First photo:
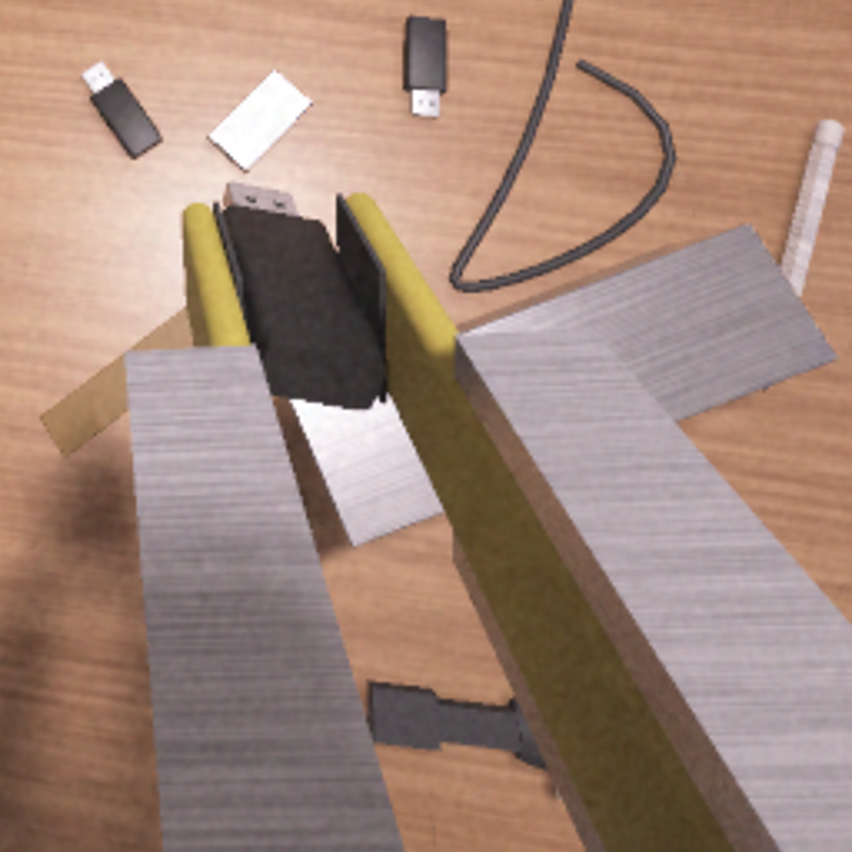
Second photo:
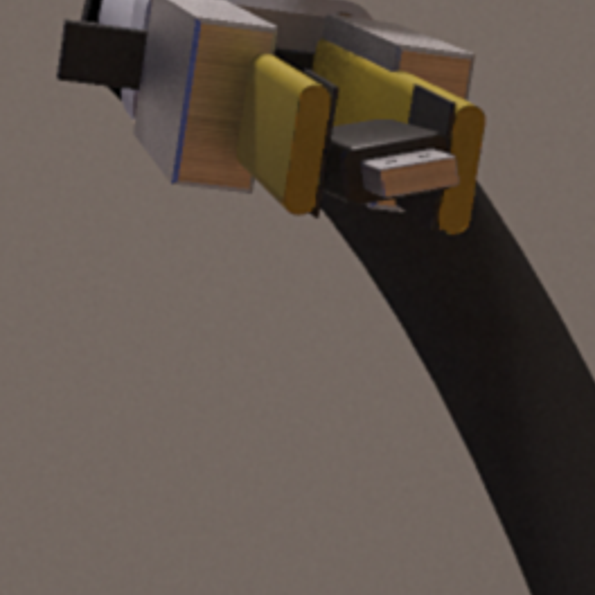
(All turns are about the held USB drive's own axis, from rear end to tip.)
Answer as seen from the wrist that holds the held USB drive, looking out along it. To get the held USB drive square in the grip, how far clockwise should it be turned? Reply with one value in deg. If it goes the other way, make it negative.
-16
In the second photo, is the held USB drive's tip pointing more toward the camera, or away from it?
toward
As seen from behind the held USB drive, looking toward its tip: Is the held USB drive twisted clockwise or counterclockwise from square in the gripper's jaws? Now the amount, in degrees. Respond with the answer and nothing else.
clockwise, 16°
